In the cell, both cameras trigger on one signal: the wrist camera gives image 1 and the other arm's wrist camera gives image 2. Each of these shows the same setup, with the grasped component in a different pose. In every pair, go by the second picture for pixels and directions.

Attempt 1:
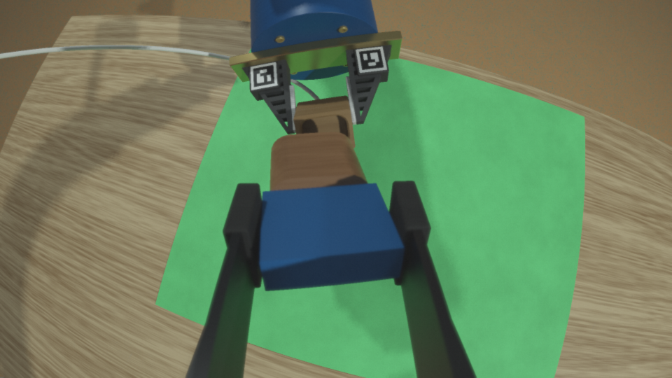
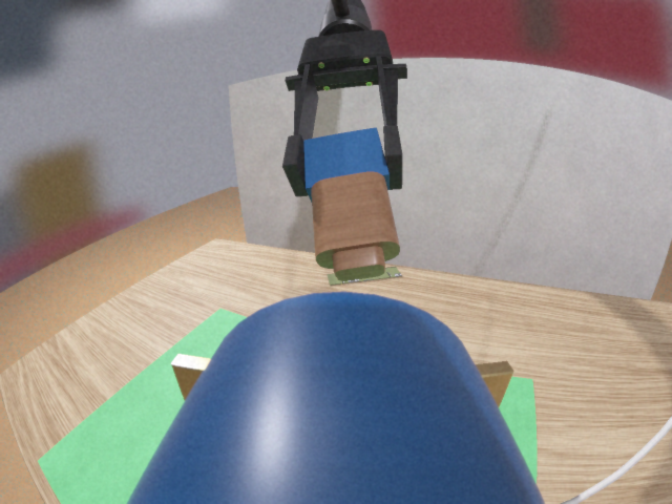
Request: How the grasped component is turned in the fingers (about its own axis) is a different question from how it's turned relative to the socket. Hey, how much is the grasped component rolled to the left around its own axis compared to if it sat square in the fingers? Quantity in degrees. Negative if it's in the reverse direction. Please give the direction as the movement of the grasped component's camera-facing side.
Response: 0.1
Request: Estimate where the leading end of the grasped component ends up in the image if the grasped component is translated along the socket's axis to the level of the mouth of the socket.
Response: [360, 306]

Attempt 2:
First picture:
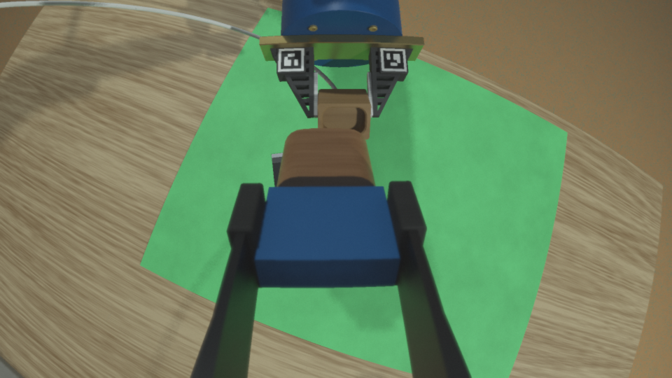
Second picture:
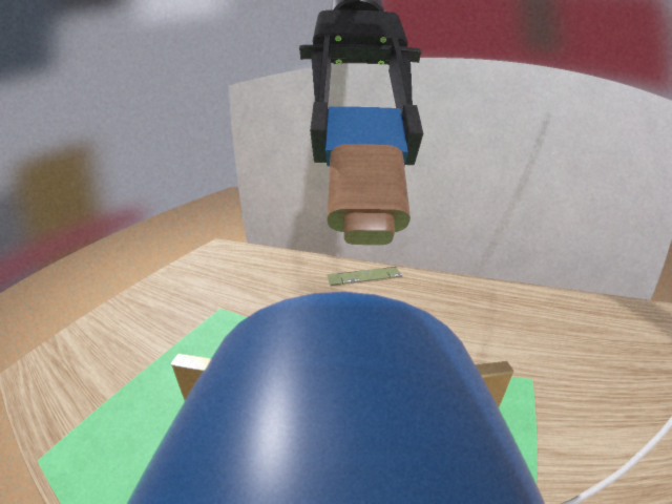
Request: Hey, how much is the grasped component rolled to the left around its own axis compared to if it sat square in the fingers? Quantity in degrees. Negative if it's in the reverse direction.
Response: 0.6
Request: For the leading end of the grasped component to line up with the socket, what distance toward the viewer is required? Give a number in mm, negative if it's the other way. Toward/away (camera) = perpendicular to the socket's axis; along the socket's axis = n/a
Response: -3
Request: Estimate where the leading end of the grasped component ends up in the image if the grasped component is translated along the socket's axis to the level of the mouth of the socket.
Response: [370, 304]

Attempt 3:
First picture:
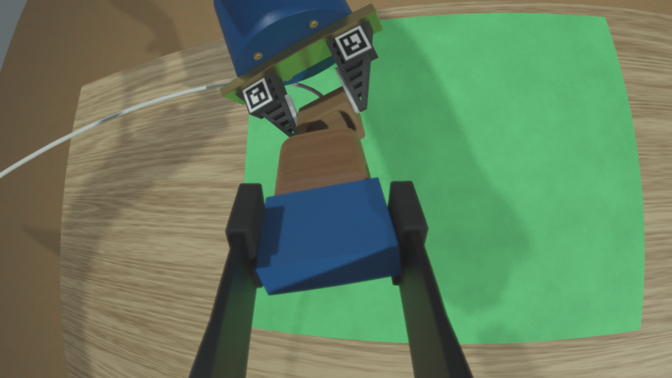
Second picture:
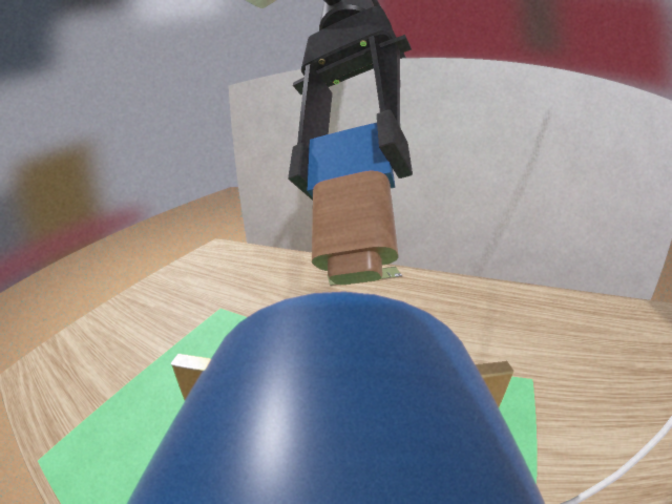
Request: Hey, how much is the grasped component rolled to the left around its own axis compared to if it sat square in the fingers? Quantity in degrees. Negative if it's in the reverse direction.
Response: -9.9
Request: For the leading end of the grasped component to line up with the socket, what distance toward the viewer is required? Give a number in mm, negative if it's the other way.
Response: -2
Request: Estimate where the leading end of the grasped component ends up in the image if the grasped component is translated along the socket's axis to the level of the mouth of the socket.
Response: [355, 305]

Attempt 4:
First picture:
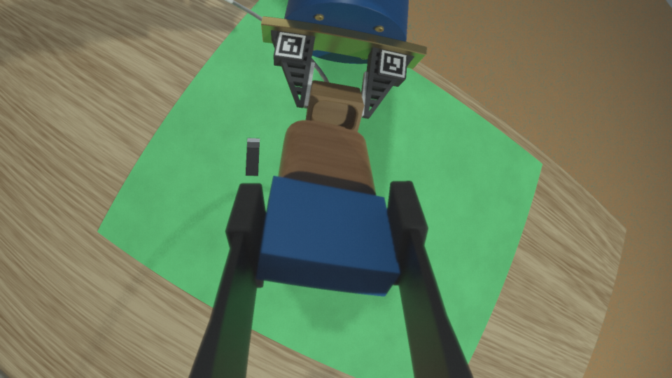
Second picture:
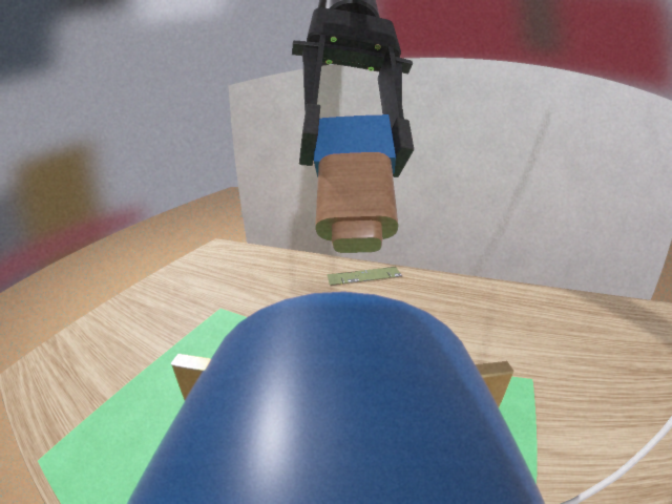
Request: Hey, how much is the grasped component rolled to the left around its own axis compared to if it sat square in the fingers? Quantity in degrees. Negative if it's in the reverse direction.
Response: 15.3
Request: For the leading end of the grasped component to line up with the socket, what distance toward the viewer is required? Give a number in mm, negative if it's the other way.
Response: -2
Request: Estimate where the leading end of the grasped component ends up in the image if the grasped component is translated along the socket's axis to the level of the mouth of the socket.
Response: [357, 305]

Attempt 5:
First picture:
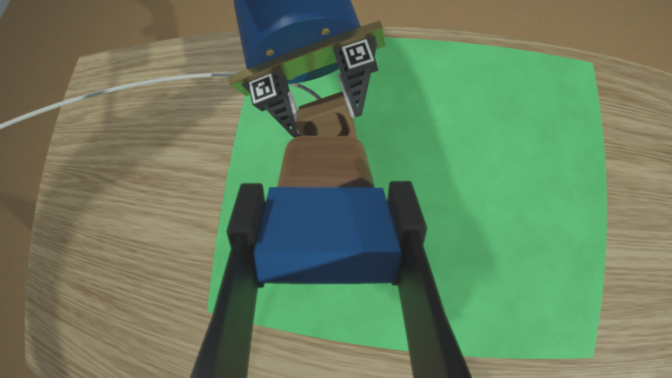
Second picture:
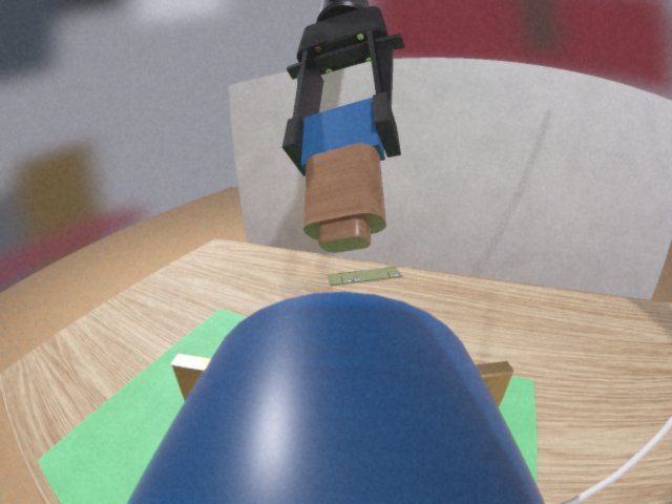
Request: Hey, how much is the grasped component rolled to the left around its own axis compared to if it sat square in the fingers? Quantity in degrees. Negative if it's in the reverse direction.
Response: 1.7
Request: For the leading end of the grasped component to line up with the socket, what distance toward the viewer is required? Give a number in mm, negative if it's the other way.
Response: -2
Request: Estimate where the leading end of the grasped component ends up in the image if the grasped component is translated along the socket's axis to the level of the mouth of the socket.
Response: [343, 304]

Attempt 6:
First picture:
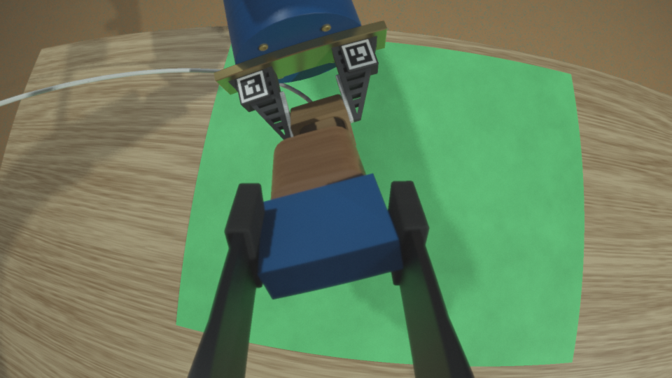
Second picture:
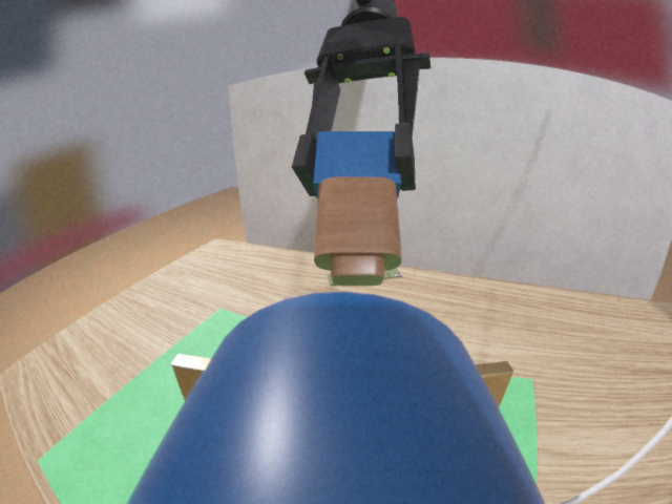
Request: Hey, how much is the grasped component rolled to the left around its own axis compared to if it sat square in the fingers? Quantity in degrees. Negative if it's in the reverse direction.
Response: -13.2
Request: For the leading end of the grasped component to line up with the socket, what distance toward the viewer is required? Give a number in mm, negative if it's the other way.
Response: -2
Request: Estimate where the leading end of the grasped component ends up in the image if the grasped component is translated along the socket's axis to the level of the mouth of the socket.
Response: [357, 305]
